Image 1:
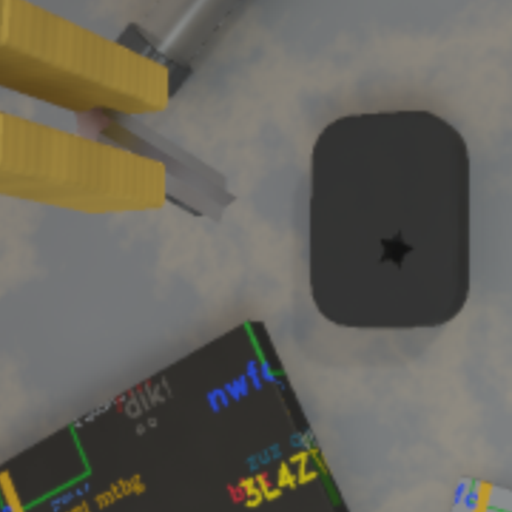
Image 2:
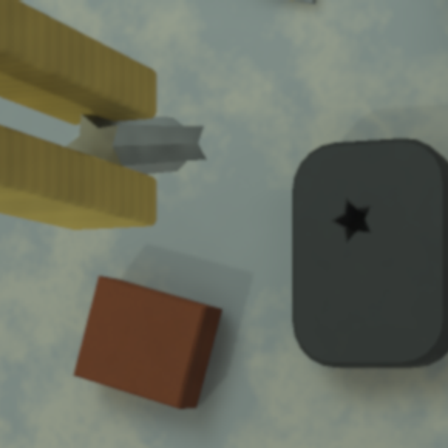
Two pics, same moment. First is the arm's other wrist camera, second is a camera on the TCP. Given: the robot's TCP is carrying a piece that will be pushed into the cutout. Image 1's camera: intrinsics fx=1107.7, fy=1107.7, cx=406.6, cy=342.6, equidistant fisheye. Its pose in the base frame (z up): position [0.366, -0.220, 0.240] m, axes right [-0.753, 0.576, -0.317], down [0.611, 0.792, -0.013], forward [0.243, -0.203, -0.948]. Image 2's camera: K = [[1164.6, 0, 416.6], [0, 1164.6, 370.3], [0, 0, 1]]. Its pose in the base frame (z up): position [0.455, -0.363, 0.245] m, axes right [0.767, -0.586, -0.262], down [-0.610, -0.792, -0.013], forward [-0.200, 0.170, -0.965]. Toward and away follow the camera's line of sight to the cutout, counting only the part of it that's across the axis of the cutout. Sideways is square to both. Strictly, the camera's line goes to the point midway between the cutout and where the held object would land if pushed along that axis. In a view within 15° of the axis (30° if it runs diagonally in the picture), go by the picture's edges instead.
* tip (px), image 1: (215, 200)
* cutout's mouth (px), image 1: (394, 249)
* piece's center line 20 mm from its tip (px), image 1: (137, 153)
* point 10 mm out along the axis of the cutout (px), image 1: (378, 244)
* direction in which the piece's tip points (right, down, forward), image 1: [0.41, 0.22, 0.89]
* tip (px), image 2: (183, 143)
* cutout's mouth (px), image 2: (353, 220)
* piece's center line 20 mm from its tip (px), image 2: (129, 145)
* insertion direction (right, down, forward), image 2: [0.26, 0.01, 0.97]
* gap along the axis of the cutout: 80.8 mm
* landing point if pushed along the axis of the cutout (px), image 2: (357, 220)
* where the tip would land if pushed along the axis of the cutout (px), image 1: (390, 248)
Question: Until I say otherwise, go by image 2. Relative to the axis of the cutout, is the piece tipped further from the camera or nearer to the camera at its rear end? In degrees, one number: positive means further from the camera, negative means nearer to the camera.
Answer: -11
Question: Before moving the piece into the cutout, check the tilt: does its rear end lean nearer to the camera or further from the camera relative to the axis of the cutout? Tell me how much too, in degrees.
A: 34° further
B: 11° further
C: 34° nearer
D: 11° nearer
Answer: D
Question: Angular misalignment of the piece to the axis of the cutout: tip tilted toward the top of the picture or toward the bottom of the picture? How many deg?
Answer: up, 9°
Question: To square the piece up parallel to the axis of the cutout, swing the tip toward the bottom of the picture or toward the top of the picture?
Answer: down
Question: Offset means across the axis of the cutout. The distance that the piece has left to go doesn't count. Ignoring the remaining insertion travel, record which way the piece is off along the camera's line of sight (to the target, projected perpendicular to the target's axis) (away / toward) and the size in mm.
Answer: Toward, 0.8 mm
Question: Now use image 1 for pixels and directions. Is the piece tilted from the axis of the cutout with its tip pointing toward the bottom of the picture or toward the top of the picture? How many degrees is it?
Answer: down, 10°
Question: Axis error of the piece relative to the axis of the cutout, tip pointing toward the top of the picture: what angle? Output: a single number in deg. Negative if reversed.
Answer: -10
